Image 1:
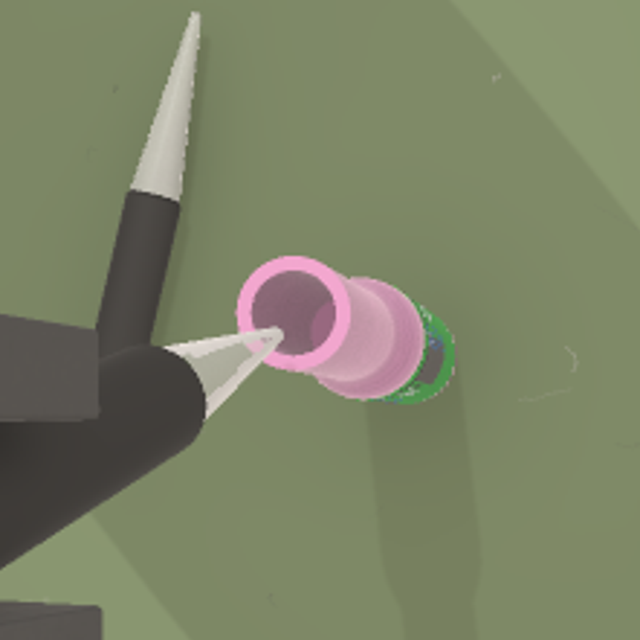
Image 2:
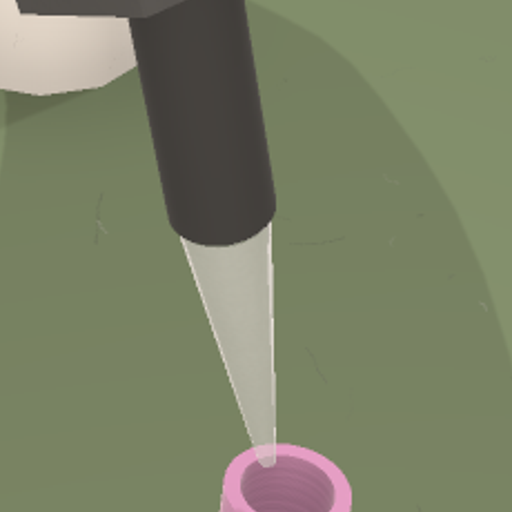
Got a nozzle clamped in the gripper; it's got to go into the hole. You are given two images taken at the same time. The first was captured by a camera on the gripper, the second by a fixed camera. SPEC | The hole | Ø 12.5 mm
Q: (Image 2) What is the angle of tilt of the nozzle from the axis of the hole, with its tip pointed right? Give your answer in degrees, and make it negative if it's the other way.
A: 12.1
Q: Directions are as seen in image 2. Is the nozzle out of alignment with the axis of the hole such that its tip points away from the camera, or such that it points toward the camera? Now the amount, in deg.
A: 7.1 degrees away
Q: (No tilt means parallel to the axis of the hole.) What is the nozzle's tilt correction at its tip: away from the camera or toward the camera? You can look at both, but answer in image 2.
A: The tip needs 7.1° toward the camera.
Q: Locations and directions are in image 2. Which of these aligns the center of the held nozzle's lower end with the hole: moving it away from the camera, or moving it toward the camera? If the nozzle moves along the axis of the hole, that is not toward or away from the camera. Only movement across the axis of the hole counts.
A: away
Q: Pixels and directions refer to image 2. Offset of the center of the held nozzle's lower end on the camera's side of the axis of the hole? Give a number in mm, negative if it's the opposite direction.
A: 2.2
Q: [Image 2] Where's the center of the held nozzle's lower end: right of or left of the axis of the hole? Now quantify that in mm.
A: 3.1 mm left
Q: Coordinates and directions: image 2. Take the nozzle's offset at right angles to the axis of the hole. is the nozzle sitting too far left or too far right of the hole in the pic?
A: too far left
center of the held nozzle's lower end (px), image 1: (275, 335)
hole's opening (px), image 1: (293, 313)
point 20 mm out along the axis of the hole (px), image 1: (261, 301)
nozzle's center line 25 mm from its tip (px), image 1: (214, 368)
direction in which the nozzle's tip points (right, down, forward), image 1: [0.09, -0.22, 0.97]
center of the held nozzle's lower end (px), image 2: (267, 460)
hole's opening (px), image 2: (287, 489)
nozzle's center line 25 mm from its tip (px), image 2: (243, 326)
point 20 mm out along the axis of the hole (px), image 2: (305, 376)
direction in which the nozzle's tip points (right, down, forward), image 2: [0.21, 0.79, 0.58]
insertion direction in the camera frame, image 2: [-0.02, 0.84, 0.54]
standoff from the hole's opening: 6.5 mm
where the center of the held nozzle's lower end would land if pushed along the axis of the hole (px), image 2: (262, 496)
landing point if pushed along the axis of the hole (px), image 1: (285, 337)
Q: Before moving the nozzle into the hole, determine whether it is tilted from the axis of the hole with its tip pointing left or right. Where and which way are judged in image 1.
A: right
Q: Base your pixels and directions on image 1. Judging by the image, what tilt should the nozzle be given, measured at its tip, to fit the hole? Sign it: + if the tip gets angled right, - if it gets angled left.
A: -5.2°
